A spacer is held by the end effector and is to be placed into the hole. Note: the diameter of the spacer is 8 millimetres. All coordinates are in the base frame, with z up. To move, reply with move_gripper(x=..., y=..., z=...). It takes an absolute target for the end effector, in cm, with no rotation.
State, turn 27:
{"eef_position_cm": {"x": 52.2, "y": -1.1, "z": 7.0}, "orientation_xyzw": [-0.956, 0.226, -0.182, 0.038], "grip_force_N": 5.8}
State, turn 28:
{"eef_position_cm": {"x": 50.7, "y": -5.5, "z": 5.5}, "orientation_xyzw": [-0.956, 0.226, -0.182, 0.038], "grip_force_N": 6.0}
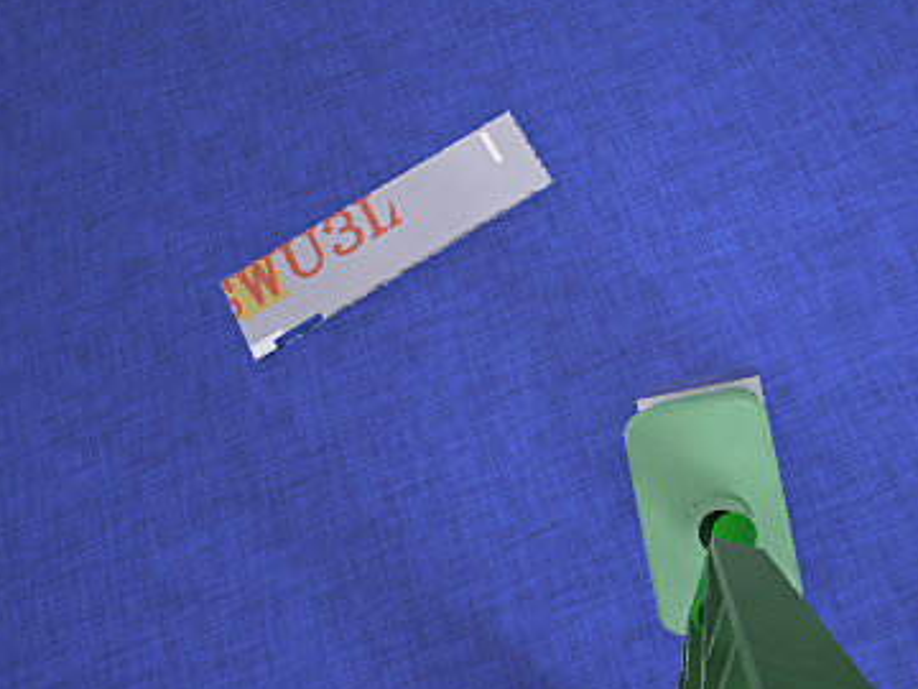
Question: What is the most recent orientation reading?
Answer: [-0.956, 0.226, -0.182, 0.038]
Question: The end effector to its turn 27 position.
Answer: move_gripper(x=52.2, y=-1.1, z=7.0)
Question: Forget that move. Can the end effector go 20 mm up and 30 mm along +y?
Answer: move_gripper(x=50.7, y=-2.5, z=7.5)
